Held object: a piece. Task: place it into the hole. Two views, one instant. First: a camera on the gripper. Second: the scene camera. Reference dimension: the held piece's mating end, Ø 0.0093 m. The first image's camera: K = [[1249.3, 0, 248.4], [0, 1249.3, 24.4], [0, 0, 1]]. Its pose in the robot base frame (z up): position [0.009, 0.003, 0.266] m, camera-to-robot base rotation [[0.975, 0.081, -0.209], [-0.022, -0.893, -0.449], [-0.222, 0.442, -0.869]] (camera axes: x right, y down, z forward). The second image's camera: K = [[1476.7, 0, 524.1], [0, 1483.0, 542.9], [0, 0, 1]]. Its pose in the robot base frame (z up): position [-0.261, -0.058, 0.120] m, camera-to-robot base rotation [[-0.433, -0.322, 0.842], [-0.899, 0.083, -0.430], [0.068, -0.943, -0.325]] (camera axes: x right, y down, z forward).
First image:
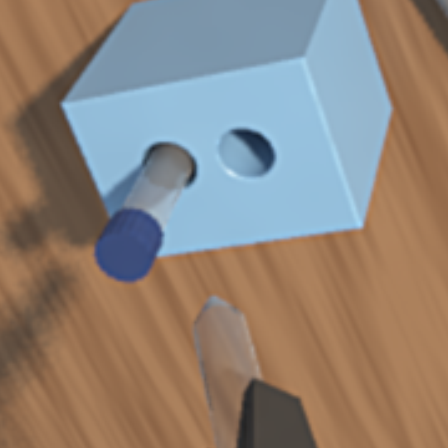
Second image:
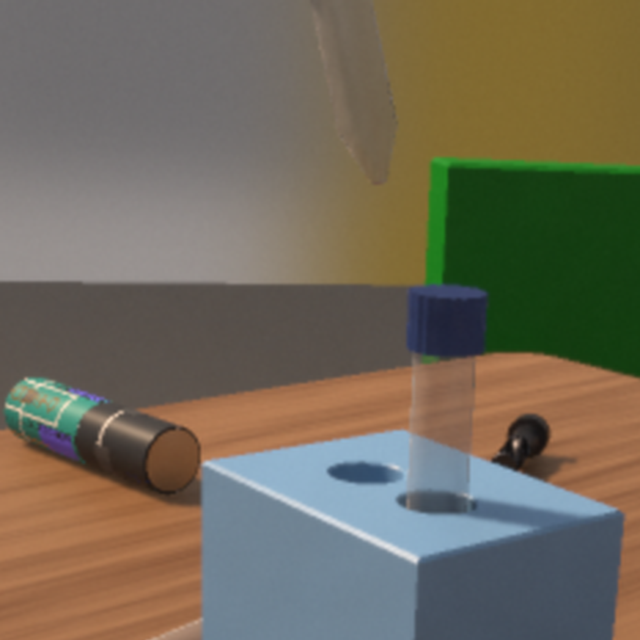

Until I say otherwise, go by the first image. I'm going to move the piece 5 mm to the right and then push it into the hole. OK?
Not yet. That move goes the wrong way. Swing the piece's rear end 18° to the left and 14° away from the viewer, pivoting on its tip. Move the piece 5 mm to the left. Then guide it straight in.
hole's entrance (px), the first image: (245, 154)
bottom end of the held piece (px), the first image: (213, 302)
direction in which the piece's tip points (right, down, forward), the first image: [-0.16, -0.33, 0.93]
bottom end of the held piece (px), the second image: (379, 182)
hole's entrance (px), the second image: (367, 472)
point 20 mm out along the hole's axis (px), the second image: (371, 350)
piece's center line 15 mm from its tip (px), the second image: (359, 86)
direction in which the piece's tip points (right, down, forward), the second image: [0.20, 0.98, 0.04]
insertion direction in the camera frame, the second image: [-0.07, 0.94, 0.33]
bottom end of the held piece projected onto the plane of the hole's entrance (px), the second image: (369, 464)
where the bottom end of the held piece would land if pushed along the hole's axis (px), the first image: (266, 164)
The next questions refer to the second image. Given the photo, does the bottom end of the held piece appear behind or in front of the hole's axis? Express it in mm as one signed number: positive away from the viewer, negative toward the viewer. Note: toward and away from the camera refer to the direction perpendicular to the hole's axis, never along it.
5
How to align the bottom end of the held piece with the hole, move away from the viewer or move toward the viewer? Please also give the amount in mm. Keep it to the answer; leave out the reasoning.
5 mm toward
